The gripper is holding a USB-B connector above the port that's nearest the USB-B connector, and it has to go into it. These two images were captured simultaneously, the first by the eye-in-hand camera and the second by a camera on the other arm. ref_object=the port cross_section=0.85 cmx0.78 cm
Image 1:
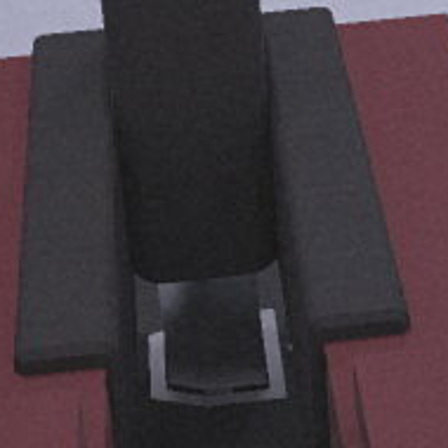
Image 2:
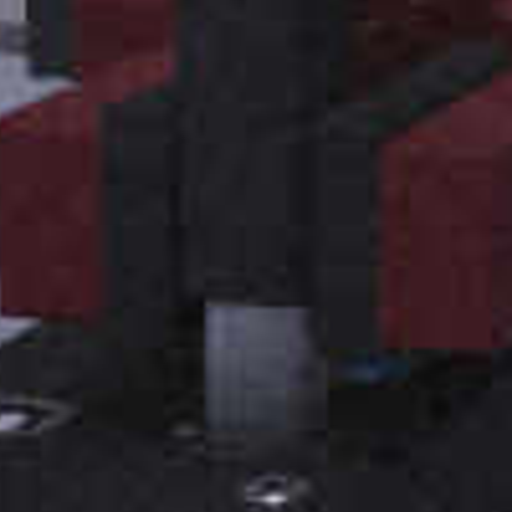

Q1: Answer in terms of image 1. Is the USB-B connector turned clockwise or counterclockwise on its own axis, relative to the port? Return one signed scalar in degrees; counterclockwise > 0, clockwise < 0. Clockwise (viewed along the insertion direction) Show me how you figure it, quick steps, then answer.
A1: Across its tip, its midline runs from [167, 362] to [261, 352]
Matched to the port, that would run from [167, 362] to [261, 352]
So it's rolled about 0°
So: 0
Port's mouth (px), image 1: [215, 359]
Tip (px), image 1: [214, 357]
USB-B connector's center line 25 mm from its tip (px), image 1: [188, 77]
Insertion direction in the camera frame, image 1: [0.06, 0.91, 0.41]
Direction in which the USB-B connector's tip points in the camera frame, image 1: [0.06, 0.91, 0.41]
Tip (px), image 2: [271, 438]
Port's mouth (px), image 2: [271, 439]
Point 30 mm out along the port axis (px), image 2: [268, 52]
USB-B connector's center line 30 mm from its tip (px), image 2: [266, 50]
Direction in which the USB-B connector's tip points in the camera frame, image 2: [0.00, 0.96, 0.29]
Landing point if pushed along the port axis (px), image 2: [271, 440]
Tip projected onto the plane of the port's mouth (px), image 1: [215, 359]
